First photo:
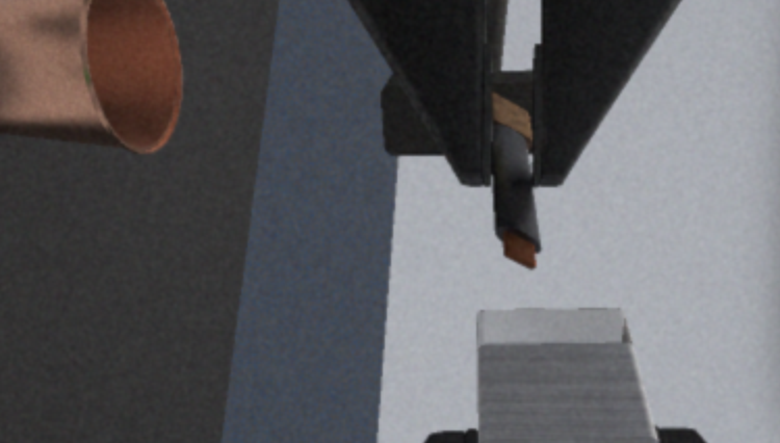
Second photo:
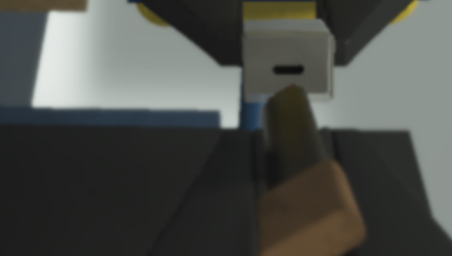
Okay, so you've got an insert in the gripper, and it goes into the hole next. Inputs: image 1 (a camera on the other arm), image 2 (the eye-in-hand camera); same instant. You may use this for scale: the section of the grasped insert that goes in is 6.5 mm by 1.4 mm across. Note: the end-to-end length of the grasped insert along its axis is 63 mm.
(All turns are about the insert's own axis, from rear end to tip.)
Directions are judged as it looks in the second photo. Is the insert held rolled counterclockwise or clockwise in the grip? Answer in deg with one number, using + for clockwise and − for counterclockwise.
-31

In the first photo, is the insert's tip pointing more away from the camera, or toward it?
Toward

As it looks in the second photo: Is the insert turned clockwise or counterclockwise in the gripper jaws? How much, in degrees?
Counterclockwise, 31 deg
